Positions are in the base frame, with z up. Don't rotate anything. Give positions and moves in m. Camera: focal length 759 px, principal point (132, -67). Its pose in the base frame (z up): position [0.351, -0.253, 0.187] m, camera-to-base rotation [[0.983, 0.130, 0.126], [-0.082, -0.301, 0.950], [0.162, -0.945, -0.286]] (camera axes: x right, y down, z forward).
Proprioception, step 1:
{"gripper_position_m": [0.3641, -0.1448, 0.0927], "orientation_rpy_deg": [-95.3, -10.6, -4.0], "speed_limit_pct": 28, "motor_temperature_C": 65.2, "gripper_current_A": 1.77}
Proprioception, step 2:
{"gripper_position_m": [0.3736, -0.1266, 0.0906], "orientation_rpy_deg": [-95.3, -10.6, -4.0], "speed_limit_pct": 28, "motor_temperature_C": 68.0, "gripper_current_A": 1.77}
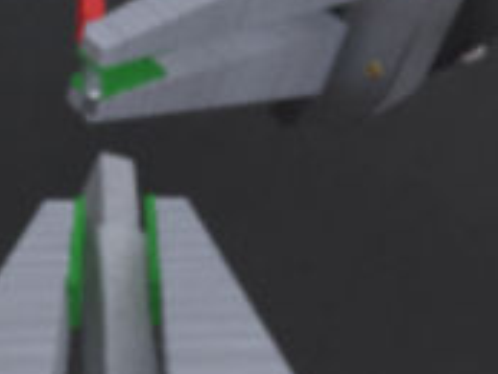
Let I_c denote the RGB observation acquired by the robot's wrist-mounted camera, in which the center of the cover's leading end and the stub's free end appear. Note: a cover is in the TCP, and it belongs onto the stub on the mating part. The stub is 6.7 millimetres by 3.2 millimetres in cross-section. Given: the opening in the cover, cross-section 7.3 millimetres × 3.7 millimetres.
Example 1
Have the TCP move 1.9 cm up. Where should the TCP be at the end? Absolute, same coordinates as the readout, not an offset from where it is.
[0.3736, -0.1266, 0.1096]

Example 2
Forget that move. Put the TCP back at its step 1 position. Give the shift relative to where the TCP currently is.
[-0.0095, -0.0182, 0.0021]

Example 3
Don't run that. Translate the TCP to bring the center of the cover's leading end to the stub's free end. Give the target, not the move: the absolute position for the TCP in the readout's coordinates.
[0.3692, -0.1132, 0.0986]
